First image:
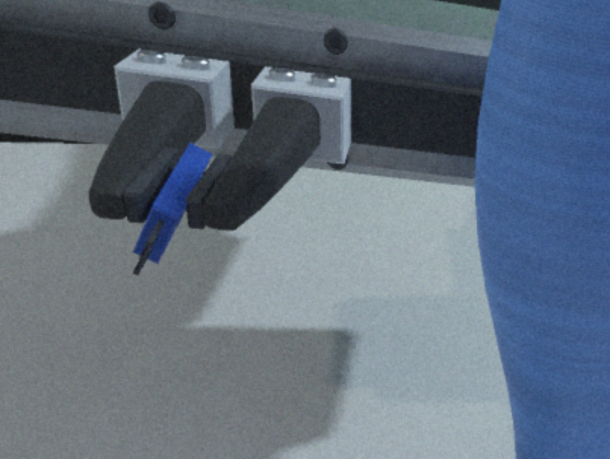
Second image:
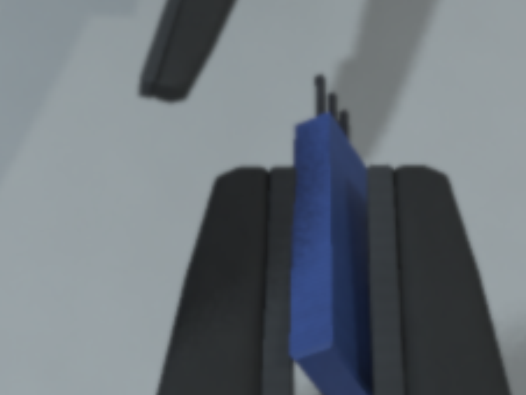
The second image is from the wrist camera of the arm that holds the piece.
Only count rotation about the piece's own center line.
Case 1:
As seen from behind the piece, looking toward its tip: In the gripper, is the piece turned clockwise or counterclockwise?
Counterclockwise
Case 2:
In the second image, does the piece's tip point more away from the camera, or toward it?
Away
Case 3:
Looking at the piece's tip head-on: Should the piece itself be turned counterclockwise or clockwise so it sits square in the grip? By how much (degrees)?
Counterclockwise, 26°
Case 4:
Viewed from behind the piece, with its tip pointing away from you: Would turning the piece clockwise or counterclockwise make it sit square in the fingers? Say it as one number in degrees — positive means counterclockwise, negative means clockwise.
-26
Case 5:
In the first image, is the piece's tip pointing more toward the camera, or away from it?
Toward
